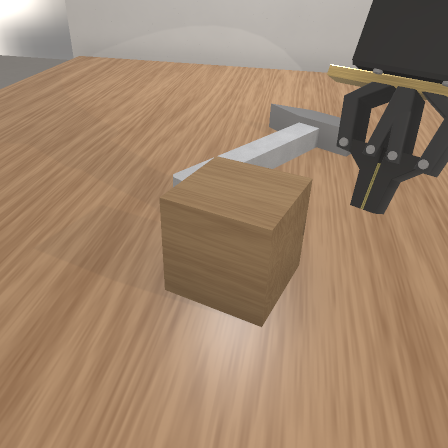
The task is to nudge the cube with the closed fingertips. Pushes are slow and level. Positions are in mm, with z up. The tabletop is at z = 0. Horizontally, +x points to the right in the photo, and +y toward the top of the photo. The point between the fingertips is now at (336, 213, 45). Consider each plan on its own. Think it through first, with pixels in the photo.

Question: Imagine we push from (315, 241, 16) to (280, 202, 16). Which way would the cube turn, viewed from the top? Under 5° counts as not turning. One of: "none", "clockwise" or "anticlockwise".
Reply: Center of mass: (237, 235)
Path: (311, 226) to (262, 262)
Looking along the push, its line passes 15 mm left of the center of mass.
Pushing on the left turns it clockwise.
Answer: clockwise

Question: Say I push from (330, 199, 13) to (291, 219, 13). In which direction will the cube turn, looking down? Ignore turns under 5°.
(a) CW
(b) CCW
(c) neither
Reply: Center of mass: (237, 235)
Path: (350, 271) to (276, 248)
Looking along the push, its line passes 21 mm right of the center of mass.
Pushing on the right turns it counterclockwise.
Answer: b

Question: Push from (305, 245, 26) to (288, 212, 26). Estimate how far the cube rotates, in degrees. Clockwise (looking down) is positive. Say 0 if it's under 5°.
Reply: Center of mass: (237, 235)
Path: (297, 209) to (275, 237)
Looking along the push, its line passes 18 mm left of the center of mass.
Pushing on the left turns it clockwise.
Answer: 22

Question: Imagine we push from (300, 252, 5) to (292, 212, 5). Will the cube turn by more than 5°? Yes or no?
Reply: Center of mass: (237, 235)
Path: (284, 230) to (278, 267)
Looking along the push, its line passes 24 mm left of the center of mass.
Pushing on the left turns it clockwise.
Answer: Yes

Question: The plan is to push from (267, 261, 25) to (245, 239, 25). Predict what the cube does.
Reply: Center of mass: (237, 235)
Path: (235, 196) to (201, 213)
Looking along the push, its line passes 37 mm right of the center of mass.
Pushing on the right turns it counterclockwise.
Answer: It slides, and turns counterclockwise by about 25° (seen from above).

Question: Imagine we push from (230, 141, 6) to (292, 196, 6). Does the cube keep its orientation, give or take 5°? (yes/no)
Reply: Center of mass: (237, 235)
Path: (157, 360) to (282, 283)
Looking along the push, its line passes 26 mm right of the center of mass.
Pushing on the right turns it counterclockwise.
Answer: no

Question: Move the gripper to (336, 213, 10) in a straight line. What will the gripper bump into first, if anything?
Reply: Path of the gripper's tip: (367, 209) to (354, 260)
Height above the table: 45 mm to 10 mm
Nothing is in the way.
Answer: Nothing

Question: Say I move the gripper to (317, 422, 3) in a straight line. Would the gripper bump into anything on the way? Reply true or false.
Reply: Path of the gripper's tip: (367, 209) to (280, 140)
Height above the table: 45 mm to 3 mm
After 156 mm, a finger hits the hammer at (294, 139).
Answer: true
